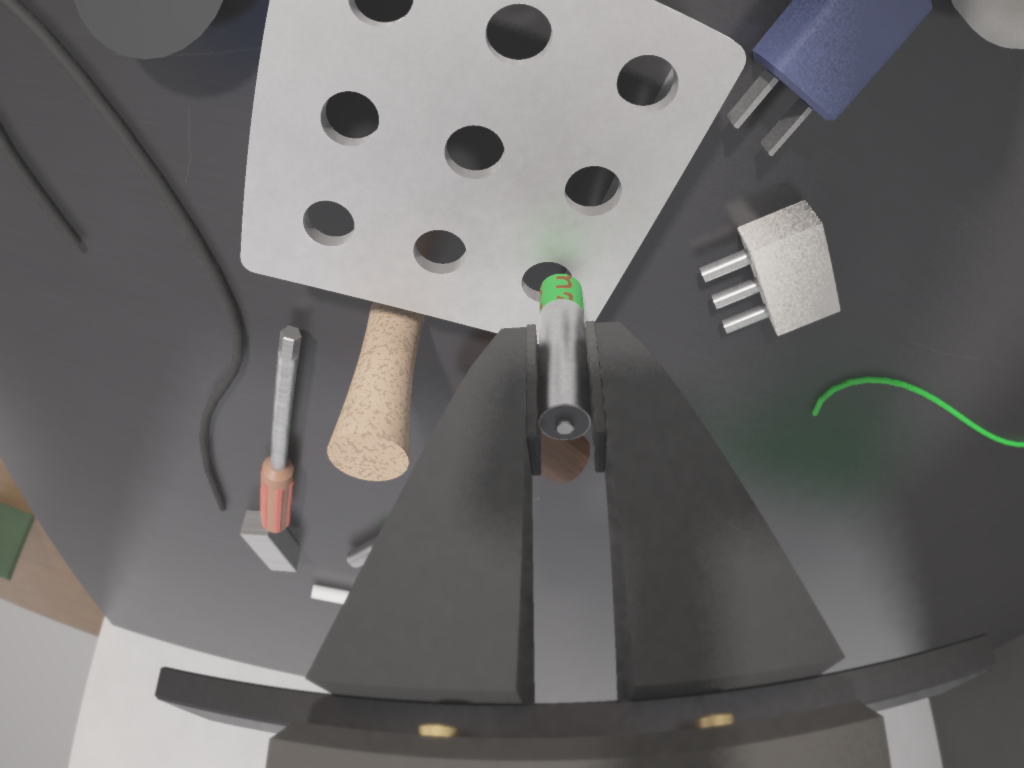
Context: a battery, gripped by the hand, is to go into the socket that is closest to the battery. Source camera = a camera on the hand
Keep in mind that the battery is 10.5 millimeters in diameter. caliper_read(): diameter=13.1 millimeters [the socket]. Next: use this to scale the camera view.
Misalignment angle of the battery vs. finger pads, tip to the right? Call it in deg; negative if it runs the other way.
+1
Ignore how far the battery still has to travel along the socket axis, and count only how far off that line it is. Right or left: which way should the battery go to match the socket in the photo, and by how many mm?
Left, 3.2 mm
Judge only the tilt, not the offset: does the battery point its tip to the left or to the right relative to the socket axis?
Right
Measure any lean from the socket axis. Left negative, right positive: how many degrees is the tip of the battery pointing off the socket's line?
2°
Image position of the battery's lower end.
(560, 290)
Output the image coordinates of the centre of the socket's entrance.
(547, 282)
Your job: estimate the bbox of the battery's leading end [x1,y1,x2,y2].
[540, 273, 581, 306]
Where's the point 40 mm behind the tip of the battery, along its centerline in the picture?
(564, 408)
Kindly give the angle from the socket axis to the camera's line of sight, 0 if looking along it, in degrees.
37 degrees
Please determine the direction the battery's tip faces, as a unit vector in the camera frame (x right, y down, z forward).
[0.05, -0.71, 0.71]
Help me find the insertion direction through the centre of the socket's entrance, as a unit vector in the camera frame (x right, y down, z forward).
[0.00, -0.74, 0.67]
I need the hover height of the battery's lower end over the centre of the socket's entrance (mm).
3.8 mm
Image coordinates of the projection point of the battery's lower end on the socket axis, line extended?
(547, 292)
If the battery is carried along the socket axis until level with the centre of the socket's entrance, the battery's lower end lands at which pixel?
(560, 281)
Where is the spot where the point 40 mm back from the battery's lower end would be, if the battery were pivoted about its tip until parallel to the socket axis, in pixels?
(572, 415)
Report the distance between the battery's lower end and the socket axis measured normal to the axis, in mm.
3.3 mm
